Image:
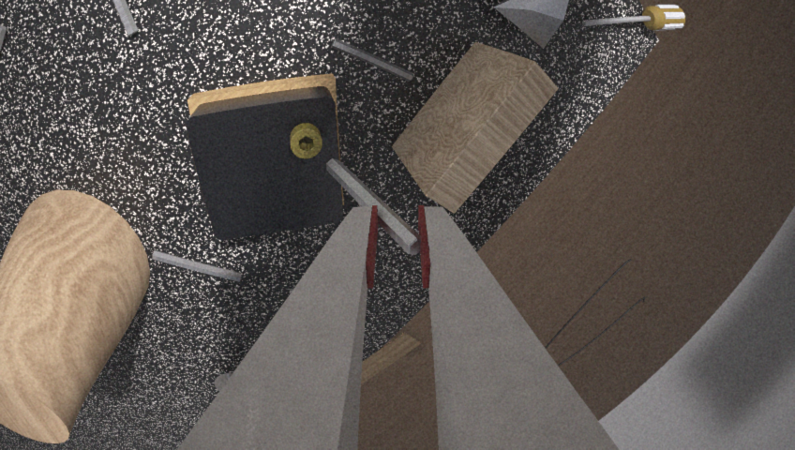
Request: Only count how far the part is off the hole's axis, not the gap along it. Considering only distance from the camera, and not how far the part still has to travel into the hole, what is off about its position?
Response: It is too far from the camera
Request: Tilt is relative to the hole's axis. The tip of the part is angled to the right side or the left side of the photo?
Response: It is angled to the left side.
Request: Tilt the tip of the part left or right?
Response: Right
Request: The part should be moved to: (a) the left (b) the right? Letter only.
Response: a
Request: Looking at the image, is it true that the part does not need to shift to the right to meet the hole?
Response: Yes
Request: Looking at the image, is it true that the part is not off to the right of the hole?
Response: No
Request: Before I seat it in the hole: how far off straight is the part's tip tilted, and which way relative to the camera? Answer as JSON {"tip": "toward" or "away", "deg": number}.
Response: {"tip": "toward", "deg": 4}
